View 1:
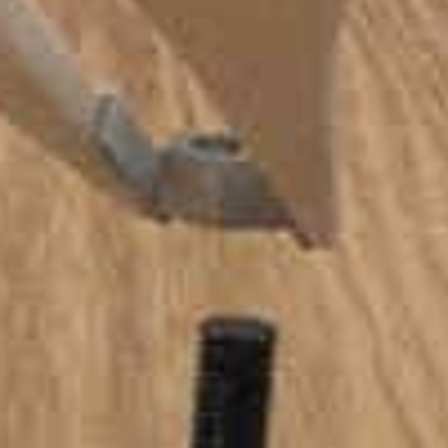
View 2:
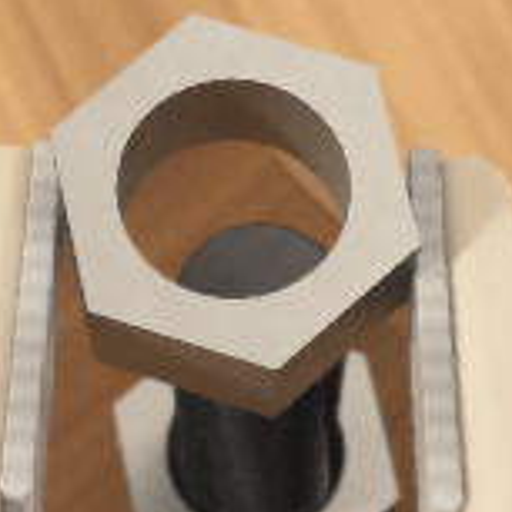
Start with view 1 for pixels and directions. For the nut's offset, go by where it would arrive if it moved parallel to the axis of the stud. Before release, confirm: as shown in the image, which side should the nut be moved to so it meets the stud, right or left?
Right
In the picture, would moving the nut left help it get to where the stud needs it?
No
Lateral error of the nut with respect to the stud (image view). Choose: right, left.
Left
